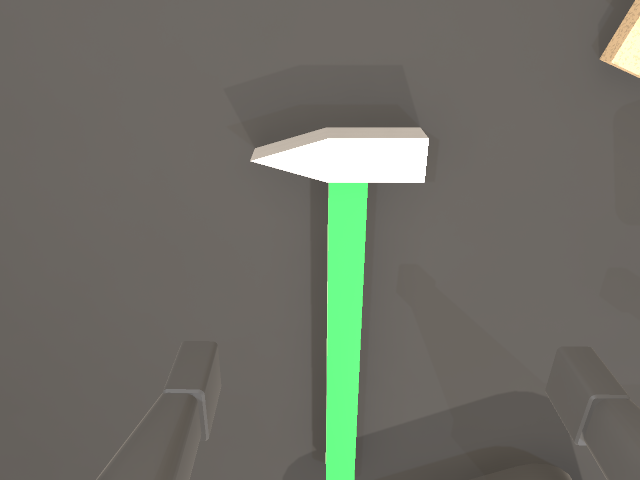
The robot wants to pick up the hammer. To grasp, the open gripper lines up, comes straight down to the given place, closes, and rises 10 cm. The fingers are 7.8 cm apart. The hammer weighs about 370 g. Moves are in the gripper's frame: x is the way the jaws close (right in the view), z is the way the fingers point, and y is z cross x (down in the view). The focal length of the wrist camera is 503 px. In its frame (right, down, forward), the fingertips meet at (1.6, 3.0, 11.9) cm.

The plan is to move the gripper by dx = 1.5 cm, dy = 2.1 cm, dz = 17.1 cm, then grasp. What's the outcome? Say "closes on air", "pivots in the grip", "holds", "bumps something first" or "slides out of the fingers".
holds

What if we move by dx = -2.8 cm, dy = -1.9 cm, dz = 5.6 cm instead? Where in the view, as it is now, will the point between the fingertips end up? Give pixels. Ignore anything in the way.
(281, 200)

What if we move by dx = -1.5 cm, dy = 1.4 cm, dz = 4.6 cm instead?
(320, 305)

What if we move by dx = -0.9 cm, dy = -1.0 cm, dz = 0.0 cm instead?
(351, 332)

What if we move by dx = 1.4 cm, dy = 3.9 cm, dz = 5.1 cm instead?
(397, 356)
